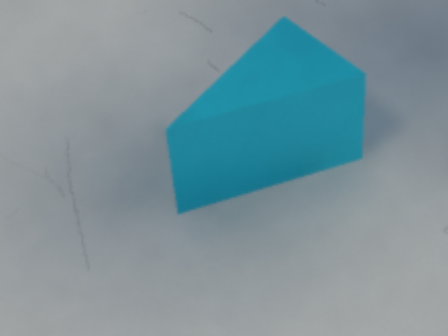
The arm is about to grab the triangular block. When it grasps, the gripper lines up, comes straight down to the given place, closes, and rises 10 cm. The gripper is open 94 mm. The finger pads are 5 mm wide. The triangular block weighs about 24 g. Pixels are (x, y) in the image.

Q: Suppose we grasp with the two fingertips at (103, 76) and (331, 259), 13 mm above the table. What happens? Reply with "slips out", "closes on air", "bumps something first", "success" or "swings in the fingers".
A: success
